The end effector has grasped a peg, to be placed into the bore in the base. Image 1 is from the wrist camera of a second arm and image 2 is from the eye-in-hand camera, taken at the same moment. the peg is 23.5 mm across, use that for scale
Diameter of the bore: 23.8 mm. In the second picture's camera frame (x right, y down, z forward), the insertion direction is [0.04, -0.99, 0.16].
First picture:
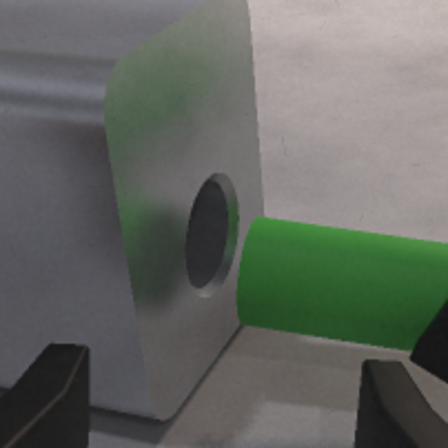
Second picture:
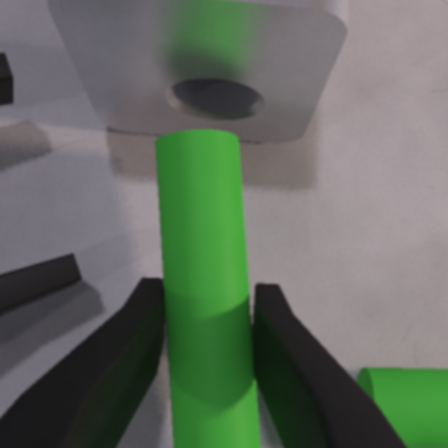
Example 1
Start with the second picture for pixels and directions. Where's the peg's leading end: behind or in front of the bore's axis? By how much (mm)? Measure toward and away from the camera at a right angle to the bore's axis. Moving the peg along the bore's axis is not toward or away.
4.8 mm behind
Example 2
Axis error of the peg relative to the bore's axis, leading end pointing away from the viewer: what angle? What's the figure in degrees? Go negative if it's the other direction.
-4
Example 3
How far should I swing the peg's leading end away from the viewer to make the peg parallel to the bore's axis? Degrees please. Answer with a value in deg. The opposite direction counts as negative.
4
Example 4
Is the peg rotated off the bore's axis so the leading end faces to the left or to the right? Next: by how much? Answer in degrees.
7° left
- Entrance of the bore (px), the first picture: (213,235)
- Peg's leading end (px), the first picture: (252,271)
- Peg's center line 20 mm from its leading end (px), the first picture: (343,284)
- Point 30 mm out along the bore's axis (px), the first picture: (344,254)
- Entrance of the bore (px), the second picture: (215,101)
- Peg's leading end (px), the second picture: (197,142)
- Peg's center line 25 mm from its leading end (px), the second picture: (202,229)
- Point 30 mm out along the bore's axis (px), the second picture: (209,205)
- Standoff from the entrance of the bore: 10.6 mm
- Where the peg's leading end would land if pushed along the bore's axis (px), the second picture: (199,106)
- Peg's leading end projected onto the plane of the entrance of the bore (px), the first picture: (207,264)
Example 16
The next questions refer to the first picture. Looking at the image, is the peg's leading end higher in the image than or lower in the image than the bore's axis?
Lower
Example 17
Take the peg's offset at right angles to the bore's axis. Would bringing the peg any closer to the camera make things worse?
Yes
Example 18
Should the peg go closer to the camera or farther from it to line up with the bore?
Farther
